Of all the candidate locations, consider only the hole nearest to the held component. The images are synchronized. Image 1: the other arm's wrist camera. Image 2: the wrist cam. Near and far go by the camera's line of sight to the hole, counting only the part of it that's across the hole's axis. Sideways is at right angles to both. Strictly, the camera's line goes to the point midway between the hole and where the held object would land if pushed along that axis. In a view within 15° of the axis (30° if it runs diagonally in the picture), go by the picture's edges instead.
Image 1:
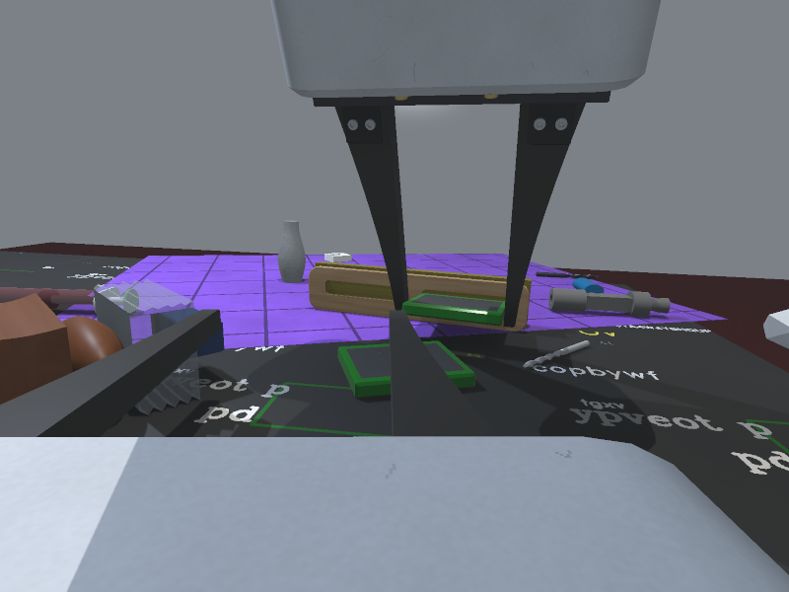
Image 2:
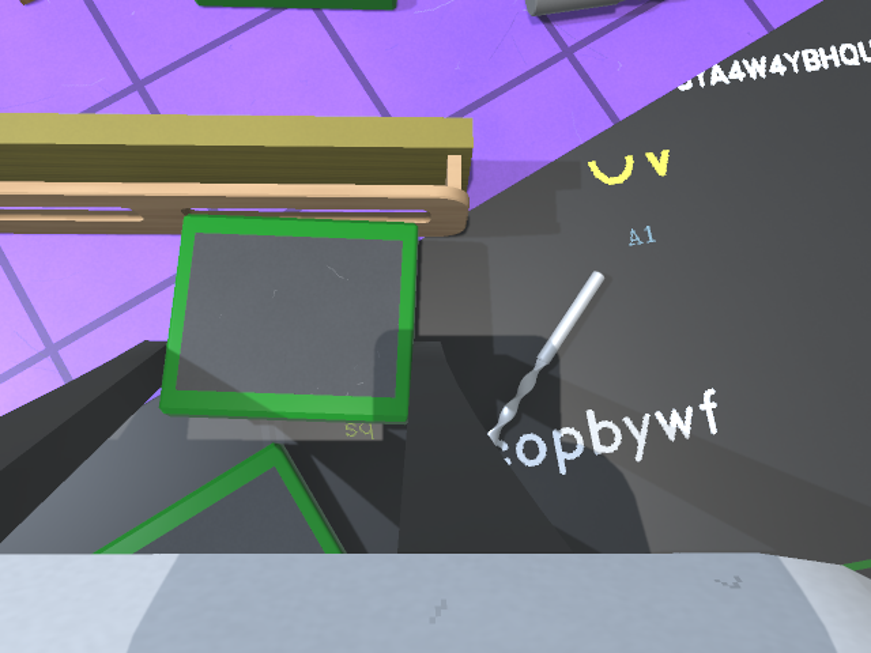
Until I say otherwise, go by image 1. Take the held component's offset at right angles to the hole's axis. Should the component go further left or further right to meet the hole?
right

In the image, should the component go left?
No

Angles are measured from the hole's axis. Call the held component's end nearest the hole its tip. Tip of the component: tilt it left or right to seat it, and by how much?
Left by 4°

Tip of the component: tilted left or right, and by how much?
Right by 4°

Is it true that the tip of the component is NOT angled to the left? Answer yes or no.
yes

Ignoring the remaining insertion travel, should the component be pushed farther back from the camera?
No.

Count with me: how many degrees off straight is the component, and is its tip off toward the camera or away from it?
4 degrees, away from the camera.

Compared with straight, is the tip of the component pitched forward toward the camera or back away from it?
The tip is pitched back away from the camera.

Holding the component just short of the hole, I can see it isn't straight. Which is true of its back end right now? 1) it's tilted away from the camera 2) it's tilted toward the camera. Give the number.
2
